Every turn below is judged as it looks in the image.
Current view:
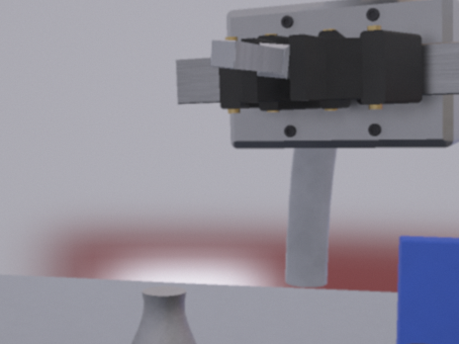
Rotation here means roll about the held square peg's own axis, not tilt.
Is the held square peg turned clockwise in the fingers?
yes
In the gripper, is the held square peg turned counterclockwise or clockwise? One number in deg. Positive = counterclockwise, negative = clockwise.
-7
